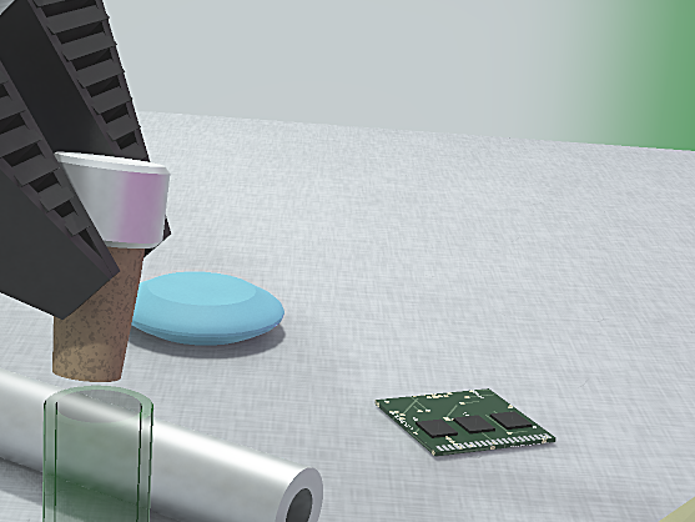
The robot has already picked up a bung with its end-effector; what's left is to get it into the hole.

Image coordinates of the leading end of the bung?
(86, 374)
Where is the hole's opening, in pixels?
(98, 405)
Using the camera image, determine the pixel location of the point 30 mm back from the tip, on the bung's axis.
(106, 192)
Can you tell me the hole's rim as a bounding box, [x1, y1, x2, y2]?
[55, 389, 142, 422]
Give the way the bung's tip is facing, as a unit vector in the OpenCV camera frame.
[-0.13, 0.98, 0.16]
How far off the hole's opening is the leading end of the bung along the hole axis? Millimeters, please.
6.0 mm
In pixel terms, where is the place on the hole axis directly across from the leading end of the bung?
(99, 372)
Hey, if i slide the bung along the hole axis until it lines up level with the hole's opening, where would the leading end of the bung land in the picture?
(85, 408)
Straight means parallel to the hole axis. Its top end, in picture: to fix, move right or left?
left
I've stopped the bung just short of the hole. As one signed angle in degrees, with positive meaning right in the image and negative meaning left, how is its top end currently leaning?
5°
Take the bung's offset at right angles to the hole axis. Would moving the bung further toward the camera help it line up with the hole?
No
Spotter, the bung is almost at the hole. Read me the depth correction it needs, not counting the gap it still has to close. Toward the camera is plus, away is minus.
-1.2 mm
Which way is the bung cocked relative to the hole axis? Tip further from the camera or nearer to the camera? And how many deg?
Nearer, 10°
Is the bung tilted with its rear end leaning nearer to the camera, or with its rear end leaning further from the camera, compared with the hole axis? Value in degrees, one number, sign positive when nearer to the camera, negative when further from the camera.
-10
